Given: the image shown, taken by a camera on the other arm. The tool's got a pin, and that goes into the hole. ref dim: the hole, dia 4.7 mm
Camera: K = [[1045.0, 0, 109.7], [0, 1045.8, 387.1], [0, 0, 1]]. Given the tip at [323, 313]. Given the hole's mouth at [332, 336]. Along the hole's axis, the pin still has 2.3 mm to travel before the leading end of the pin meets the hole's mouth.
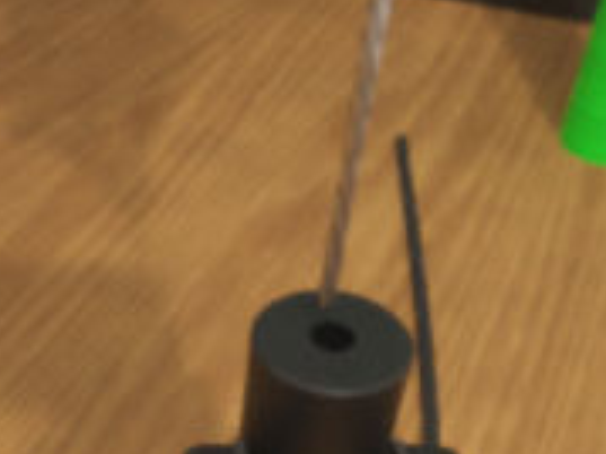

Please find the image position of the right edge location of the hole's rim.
[355, 340]
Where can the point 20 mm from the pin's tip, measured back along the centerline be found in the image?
[355, 138]
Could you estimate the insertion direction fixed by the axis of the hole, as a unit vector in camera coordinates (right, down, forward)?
[0.00, 0.73, 0.69]
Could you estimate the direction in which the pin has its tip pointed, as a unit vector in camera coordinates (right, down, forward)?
[0.00, 0.72, 0.69]
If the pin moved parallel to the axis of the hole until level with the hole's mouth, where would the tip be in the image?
[320, 331]
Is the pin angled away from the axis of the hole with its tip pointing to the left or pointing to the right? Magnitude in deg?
0.2 degrees left
